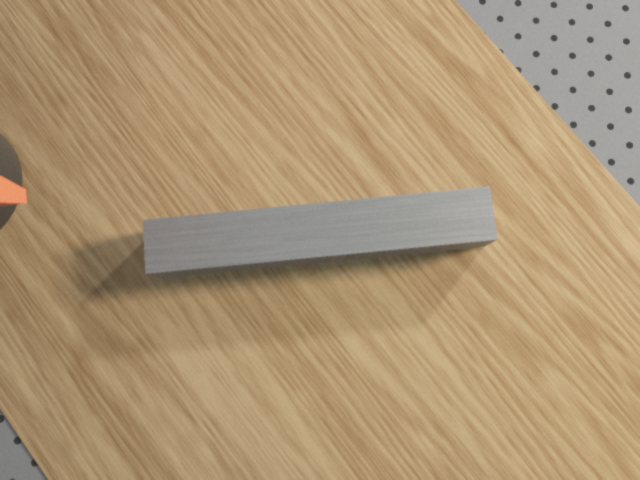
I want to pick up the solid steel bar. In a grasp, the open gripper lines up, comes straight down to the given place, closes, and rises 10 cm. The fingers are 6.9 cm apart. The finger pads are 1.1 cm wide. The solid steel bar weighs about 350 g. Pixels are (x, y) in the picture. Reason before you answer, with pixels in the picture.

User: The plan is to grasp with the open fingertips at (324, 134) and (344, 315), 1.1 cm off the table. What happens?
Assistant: Way in: clear.
The fingers overlap it by 0.7 cm from their tips.
Width at the pads: 1.9 cm
Once gripped, the pads press on it head-on.
Weight: about 350 g
Center of mass: (319, 233), 0.6 cm horizontally from the middle of where it's gripped
The pads can hold that.
Answer: It's held firmly, and lifts cleanly.
